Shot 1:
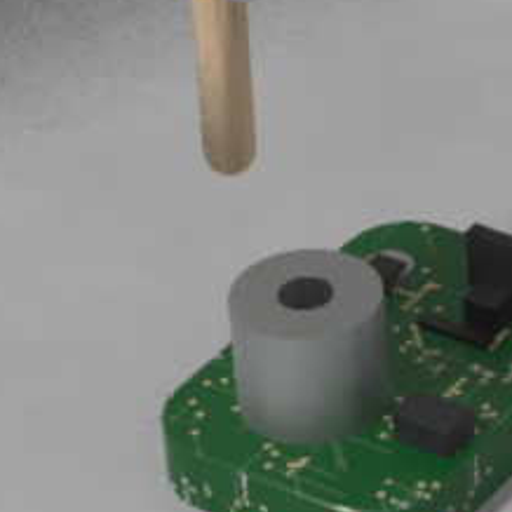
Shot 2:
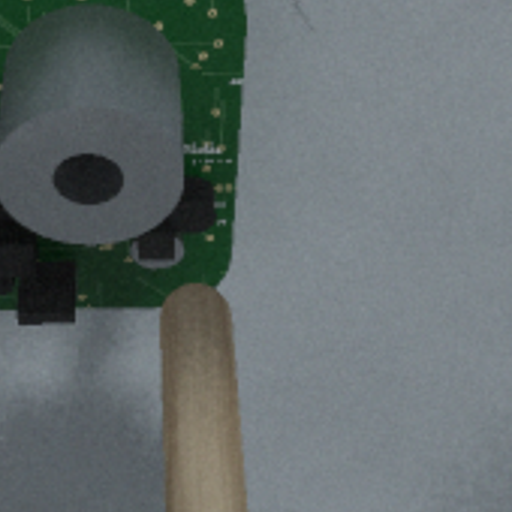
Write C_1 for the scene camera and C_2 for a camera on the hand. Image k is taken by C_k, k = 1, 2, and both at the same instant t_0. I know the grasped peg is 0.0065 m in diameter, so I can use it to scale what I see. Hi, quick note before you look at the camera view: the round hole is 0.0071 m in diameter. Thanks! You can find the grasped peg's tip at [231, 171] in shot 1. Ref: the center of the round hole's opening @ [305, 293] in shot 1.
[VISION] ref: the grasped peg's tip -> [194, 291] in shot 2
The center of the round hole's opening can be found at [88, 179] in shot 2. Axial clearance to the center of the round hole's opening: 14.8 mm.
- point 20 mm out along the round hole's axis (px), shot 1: [294, 157]
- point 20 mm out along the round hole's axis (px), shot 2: [82, 338]
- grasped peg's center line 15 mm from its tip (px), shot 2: [202, 434]
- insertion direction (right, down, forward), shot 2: [-0.01, -0.73, 0.68]
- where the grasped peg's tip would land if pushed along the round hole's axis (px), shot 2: [188, 178]
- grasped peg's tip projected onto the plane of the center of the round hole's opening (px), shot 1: [240, 270]

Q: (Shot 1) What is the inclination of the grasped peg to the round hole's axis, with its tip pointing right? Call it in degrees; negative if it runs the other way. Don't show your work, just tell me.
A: -1

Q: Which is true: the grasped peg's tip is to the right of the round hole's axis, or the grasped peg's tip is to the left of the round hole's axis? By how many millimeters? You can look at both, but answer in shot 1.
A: left, 8 mm

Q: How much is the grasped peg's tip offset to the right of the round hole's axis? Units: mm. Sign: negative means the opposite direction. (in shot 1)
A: -8

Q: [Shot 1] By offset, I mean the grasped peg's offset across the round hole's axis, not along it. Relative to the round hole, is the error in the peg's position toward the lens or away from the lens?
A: Away from the lens
